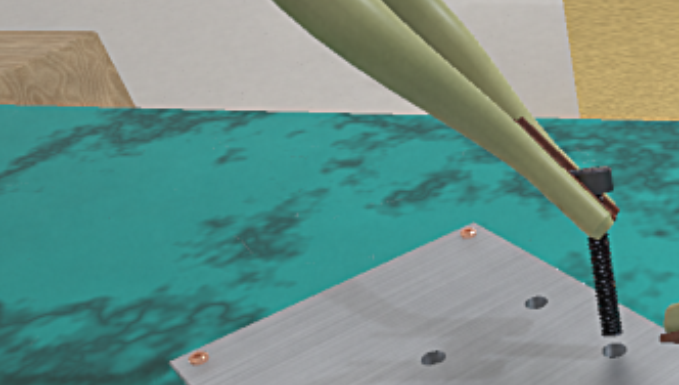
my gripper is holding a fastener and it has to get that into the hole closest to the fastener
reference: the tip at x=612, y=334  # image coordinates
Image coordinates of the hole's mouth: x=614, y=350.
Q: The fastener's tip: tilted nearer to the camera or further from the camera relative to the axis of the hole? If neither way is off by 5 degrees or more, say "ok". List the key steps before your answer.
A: If it were straight, the fastener would be seen about 55° from end-on
It's seen about 75° from end-on
Its back end leans 75 - 55 = 20° further from the camera, so its tip points nearer to the camera
So: nearer
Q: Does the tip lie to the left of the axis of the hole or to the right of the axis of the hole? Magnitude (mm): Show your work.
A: Tip at x=612, y=334, hole at x=614, y=350
Gap along the axis ≈ 4.3 mm
Pushed straight in, it lands at x=614, y=349
Its miss has a component of 0.3 px to the right
Scale that way ≈ 4.41 px/mm
Offset = 0.3 / 4.41 = 0.1 mm
So: 0.1 mm right
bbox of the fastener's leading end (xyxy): [601, 331, 623, 337]
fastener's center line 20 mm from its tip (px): x=598, y=243
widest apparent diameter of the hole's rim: 25 px
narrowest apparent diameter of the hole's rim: 15 px
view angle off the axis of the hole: 54 degrees
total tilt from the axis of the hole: 20 degrees
